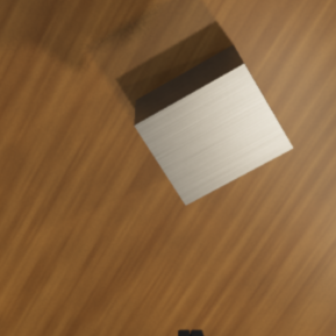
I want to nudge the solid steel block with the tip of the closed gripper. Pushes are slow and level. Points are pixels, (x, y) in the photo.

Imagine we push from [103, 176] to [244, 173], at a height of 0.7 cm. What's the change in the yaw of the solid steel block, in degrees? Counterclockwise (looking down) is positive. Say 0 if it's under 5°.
44
